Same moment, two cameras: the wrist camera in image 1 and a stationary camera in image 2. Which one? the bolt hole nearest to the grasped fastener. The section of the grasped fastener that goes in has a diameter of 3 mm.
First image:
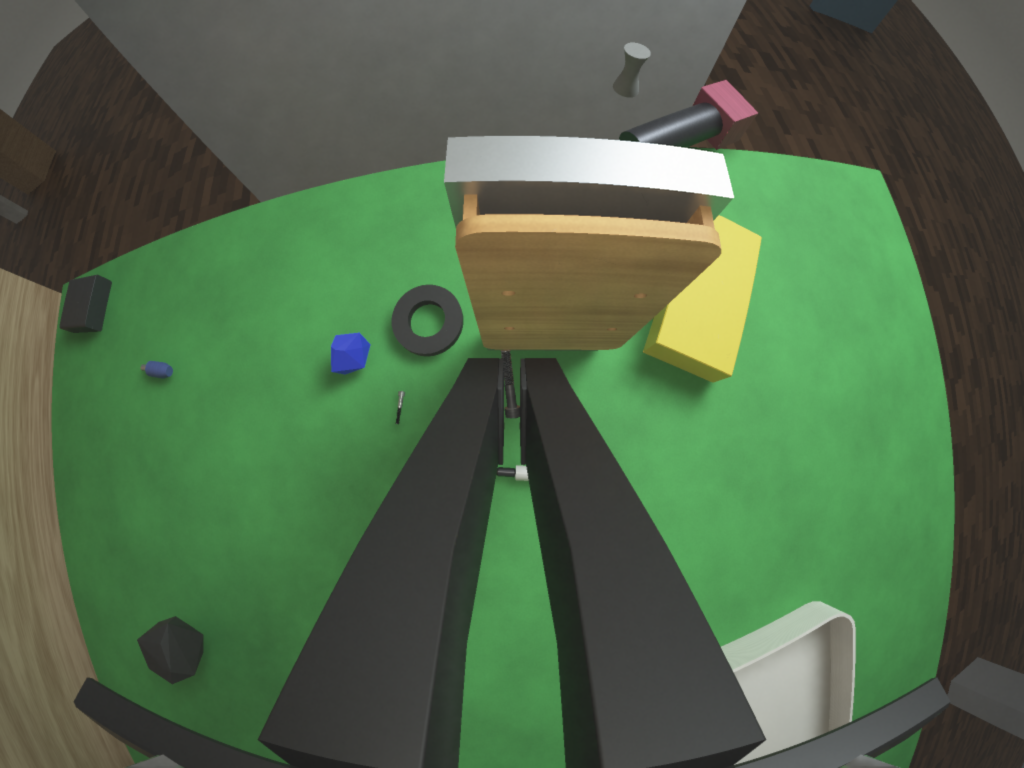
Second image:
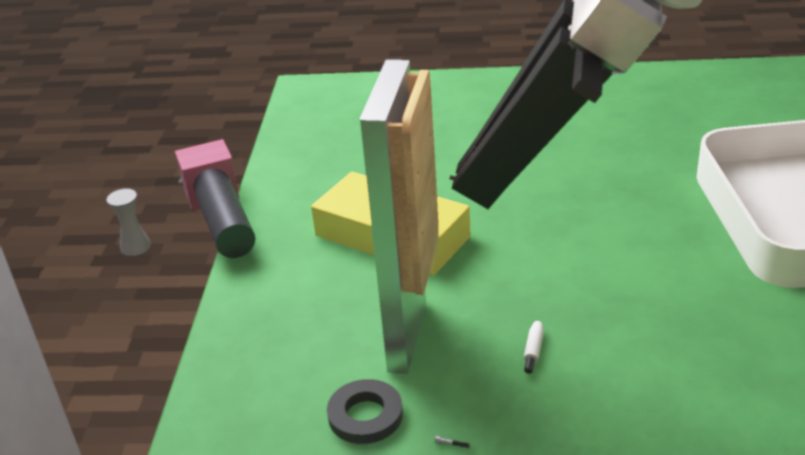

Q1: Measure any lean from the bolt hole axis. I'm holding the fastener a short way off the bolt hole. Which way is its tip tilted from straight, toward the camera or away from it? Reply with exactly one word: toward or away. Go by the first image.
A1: toward
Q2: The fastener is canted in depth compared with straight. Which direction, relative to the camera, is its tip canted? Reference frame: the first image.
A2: Toward the camera
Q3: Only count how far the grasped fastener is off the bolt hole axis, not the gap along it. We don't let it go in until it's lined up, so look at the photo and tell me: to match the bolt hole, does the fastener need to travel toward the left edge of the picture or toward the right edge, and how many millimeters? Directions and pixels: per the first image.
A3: Toward the right edge, 1 mm
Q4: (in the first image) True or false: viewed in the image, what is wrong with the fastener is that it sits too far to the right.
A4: False
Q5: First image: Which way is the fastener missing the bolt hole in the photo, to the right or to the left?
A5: It's missing it to the left.
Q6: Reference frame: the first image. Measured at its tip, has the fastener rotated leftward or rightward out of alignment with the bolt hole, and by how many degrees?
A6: Leftward, 7°
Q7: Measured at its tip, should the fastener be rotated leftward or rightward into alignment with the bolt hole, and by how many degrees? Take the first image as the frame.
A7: Rightward, 7°
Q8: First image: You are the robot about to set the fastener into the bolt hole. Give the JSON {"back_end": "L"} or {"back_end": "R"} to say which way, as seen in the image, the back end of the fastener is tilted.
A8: {"back_end": "R"}
